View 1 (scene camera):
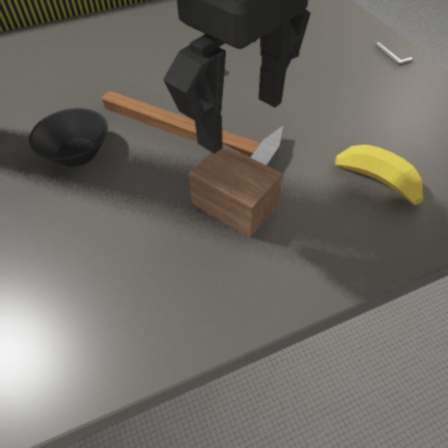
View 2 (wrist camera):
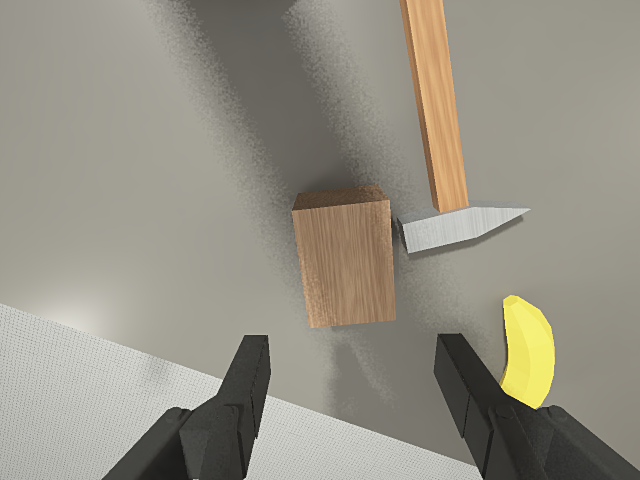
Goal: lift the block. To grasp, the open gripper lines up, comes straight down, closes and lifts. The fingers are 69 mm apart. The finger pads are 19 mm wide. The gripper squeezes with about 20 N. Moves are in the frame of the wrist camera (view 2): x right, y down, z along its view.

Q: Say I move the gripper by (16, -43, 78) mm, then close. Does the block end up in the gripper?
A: No.

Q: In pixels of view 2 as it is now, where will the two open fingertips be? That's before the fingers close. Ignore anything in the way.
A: (311, 247) and (419, 245)

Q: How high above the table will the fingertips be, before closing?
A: 31 mm

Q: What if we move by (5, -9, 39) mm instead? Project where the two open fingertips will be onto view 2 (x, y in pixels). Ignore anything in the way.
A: (289, 313) and (420, 311)

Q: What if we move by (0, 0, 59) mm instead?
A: (284, 321) and (401, 320)
